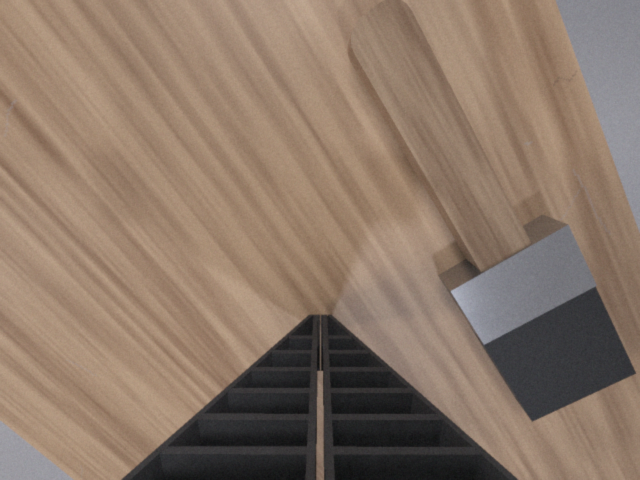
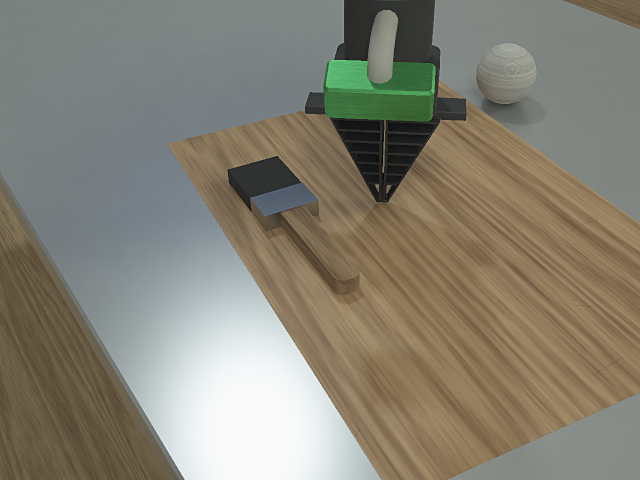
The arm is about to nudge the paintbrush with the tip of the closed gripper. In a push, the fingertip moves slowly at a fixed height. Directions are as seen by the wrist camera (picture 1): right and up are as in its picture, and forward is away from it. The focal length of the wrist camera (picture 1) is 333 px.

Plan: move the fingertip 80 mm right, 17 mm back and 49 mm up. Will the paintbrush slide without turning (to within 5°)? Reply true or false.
false

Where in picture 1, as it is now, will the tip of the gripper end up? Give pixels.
[561, 192]
